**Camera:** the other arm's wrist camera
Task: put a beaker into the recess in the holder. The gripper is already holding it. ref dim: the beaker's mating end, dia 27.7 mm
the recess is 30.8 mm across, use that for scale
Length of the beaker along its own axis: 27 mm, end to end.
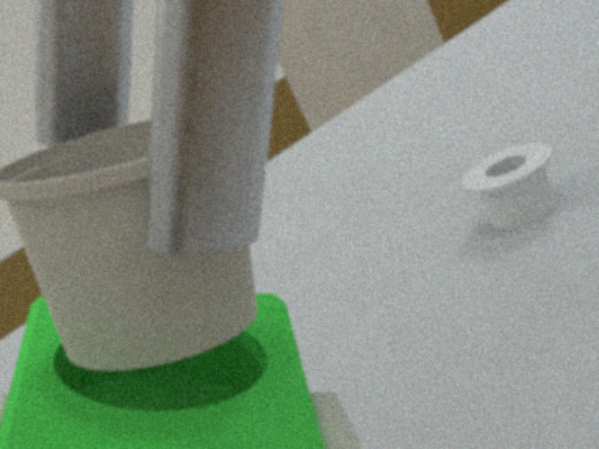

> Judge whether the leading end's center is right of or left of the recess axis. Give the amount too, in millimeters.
right, 0.3 mm
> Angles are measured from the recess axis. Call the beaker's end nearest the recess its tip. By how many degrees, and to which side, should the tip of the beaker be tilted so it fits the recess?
13.1° to the left
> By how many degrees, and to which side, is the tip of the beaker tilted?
13.1° to the right
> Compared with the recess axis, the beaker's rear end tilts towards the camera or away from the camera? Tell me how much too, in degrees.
away, 7.0°
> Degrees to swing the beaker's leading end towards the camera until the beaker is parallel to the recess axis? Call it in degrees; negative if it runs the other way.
-7.0
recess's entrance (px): (159, 357)
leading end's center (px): (161, 329)
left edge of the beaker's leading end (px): (67, 350)
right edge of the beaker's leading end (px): (256, 308)
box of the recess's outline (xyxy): [53, 312, 266, 410]
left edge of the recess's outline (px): (53, 357)
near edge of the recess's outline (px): (159, 411)
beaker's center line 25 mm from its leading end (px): (118, 158)
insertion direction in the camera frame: [0.01, 0.89, 0.45]
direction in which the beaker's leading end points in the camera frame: [0.23, 0.92, 0.32]
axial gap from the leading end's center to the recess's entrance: 4.5 mm
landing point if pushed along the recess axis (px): (161, 357)
